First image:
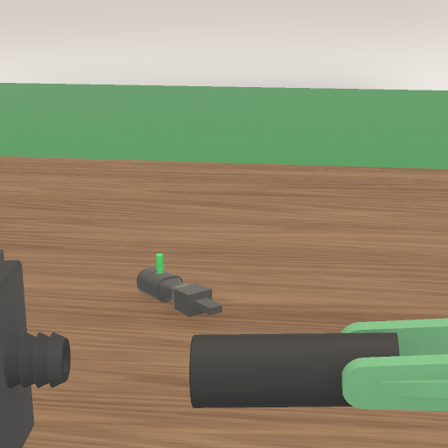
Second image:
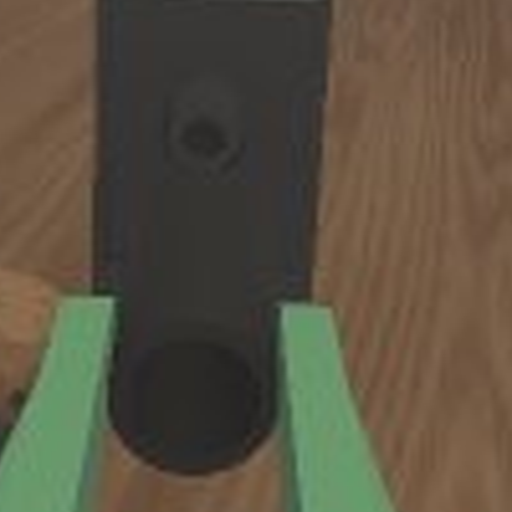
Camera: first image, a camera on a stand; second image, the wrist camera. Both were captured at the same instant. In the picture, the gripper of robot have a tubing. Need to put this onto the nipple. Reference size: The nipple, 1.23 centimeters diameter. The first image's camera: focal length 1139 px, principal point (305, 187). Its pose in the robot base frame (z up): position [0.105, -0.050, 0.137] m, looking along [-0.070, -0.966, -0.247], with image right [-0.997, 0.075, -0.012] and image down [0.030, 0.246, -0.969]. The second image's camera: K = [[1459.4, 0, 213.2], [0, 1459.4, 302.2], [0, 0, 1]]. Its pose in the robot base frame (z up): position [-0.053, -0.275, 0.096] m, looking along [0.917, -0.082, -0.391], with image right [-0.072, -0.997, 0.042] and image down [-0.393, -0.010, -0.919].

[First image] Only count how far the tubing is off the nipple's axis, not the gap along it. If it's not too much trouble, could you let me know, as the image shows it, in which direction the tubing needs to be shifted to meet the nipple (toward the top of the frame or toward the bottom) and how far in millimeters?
Toward the top of the frame, 2.8 mm
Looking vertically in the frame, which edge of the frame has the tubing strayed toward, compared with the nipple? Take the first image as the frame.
The bottom edge
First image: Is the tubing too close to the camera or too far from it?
Too far
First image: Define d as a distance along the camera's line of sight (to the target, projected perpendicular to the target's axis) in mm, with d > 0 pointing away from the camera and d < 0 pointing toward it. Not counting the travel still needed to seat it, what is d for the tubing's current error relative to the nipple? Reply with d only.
1.1
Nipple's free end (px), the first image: (66, 359)
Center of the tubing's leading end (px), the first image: (193, 371)
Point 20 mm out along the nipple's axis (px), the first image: (155, 358)
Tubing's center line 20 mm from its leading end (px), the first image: (282, 370)
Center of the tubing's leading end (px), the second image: (199, 230)
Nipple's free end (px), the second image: (204, 139)
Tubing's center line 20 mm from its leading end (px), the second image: (197, 293)
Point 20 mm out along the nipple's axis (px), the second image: (202, 185)
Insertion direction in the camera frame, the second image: [0.01, -0.39, 0.92]
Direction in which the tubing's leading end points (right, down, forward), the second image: [0.01, -0.39, 0.92]
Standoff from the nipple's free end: 2.83 cm
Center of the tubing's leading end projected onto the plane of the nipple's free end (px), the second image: (202, 160)
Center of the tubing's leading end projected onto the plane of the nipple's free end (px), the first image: (66, 372)
